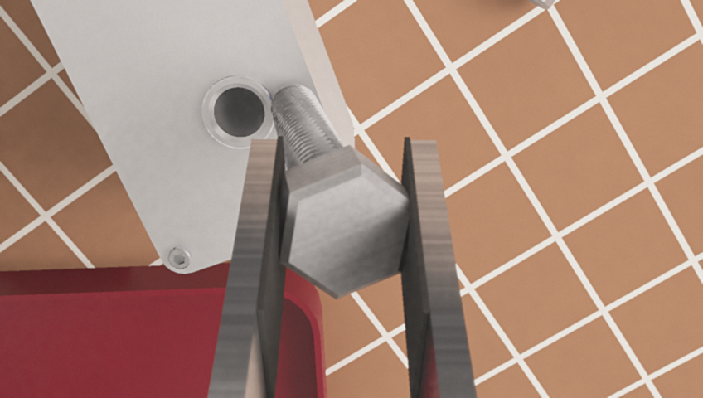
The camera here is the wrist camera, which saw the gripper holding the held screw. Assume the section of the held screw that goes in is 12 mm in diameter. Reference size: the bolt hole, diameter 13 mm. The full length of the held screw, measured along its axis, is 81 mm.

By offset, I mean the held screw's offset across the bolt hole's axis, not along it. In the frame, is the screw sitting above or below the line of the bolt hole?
Above
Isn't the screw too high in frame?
Yes
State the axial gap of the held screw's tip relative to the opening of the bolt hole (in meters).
0.002 m
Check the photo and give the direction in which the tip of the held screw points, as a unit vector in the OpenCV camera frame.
[-0.17, -0.36, 0.92]
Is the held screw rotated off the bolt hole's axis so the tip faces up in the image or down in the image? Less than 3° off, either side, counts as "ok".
ok
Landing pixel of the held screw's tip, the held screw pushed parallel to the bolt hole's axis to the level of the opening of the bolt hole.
x=294, y=105
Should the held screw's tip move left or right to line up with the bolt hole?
left
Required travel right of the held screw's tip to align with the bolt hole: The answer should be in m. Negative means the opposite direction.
-0.014
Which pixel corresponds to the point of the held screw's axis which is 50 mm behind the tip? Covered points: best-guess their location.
x=320, y=170
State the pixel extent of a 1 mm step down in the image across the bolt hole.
3.9
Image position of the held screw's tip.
x=293, y=106
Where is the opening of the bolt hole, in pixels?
x=238, y=113
